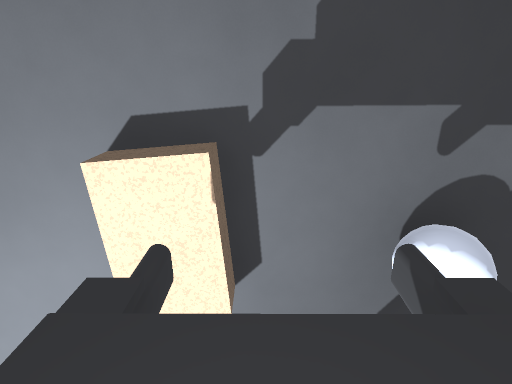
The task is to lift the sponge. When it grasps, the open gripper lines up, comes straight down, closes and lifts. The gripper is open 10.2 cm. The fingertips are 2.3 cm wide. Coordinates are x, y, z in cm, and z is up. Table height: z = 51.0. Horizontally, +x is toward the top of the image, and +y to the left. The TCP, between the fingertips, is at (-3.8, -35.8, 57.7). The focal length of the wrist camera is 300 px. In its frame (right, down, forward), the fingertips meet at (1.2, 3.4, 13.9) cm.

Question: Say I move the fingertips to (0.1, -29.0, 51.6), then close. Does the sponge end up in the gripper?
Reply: Yes.
